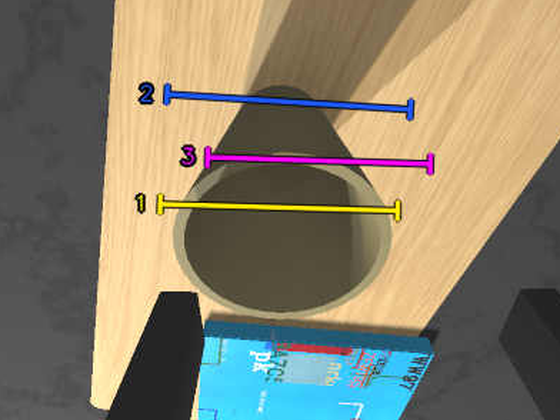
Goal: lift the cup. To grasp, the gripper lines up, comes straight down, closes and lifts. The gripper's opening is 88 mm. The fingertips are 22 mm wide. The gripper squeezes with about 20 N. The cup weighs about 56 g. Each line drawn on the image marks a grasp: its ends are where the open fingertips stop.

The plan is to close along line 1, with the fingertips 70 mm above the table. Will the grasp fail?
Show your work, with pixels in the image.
Open fingertips: (160, 204) and (397, 210)
Way in: clear.
The fingers overlap it by 21 mm from their tips.
Width at the pads: 67 mm
Once gripped, the pads press on it head-on.
Weight: about 56 g
Center of mass: (281, 169), 3 mm horizontally from the middle of where it's gripped
The pads can hold that.
Answer: No
